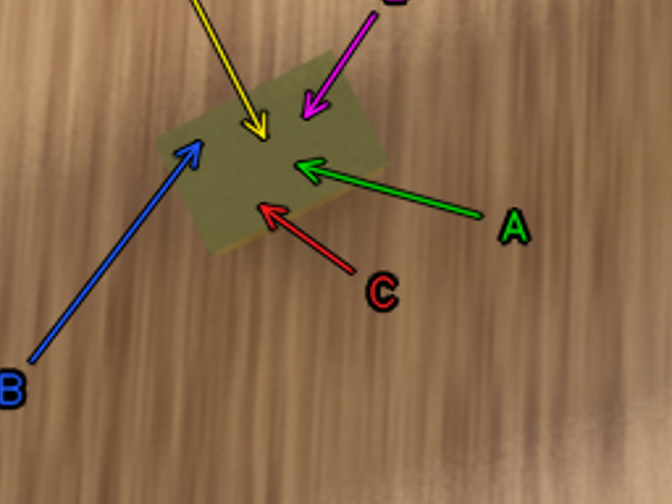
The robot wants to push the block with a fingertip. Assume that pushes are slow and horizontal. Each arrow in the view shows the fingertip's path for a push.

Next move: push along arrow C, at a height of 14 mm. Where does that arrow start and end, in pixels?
From [351, 271] to [262, 207]

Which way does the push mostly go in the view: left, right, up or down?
left

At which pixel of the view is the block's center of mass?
[275, 159]

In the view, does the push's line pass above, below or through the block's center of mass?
Below it

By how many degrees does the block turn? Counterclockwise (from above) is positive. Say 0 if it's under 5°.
-30
